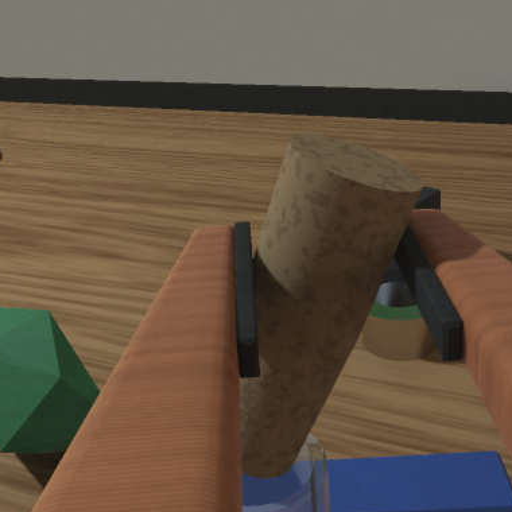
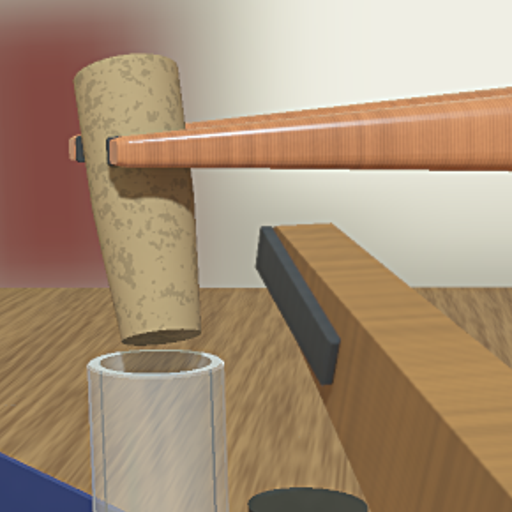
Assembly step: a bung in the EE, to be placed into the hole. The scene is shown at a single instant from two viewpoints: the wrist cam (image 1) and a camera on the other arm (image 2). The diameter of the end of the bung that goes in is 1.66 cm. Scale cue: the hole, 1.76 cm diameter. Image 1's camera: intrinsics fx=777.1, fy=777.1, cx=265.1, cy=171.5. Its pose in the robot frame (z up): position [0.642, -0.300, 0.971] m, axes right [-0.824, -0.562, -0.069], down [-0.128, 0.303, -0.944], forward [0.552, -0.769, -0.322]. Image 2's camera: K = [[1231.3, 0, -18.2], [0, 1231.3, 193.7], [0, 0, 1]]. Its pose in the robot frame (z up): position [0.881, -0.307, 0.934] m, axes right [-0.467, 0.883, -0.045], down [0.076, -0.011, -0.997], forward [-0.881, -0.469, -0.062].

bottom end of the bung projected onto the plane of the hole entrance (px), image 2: (162, 361)
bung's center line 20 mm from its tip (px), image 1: (295, 327)
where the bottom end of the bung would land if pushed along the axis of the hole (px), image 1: (254, 467)
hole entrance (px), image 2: (155, 361)
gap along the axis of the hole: 3.8 mm
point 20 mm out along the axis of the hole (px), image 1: (243, 342)
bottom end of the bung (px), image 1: (252, 446)

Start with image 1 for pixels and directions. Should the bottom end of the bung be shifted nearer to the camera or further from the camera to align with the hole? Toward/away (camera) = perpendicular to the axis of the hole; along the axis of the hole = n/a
further

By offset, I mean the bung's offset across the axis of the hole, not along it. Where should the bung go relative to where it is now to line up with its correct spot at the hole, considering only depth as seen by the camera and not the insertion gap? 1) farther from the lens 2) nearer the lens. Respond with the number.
1
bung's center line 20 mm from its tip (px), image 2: (144, 216)
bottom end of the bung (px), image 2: (161, 337)
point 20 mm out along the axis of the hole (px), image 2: (150, 235)
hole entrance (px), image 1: (253, 462)

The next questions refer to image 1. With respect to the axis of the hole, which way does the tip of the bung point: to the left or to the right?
left

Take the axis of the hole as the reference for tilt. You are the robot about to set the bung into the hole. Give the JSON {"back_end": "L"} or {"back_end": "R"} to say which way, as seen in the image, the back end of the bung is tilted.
{"back_end": "R"}

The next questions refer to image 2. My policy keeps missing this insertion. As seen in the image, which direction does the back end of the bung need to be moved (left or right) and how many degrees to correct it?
Right, 6 degrees

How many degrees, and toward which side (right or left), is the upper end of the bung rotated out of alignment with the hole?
6° to the left
